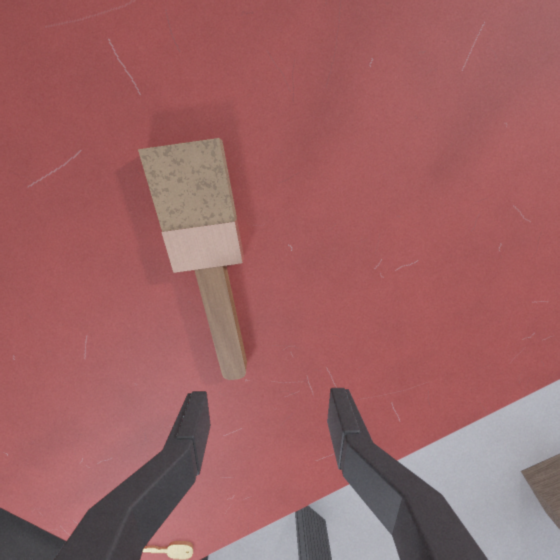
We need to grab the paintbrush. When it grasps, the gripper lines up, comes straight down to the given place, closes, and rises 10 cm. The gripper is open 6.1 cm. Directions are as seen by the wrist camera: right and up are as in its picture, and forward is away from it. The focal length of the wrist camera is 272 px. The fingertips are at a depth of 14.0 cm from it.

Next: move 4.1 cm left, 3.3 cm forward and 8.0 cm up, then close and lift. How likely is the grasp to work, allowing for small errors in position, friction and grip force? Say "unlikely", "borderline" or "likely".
likely

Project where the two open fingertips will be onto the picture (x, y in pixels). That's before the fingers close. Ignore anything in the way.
(156, 256) and (254, 255)
